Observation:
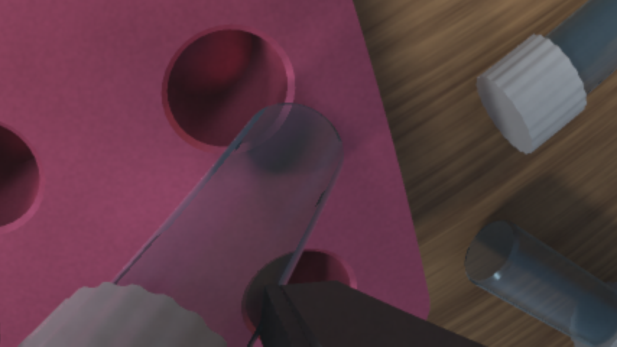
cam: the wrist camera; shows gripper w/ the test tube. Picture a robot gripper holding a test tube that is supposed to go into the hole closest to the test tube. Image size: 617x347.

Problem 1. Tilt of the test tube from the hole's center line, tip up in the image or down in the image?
up
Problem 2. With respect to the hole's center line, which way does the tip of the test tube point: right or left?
right
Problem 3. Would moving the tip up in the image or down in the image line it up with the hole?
up
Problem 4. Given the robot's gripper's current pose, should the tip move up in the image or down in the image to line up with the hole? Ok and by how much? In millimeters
7 mm up
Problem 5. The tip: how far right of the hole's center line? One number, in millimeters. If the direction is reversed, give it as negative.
8
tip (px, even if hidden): (293, 148)
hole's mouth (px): (229, 91)
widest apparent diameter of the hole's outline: 123 px
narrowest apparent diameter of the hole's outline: 115 px
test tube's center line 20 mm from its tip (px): (242, 228)
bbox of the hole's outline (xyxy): [167, 30, 288, 148]
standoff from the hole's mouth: 3 mm
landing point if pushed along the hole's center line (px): (287, 140)
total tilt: 30.1°
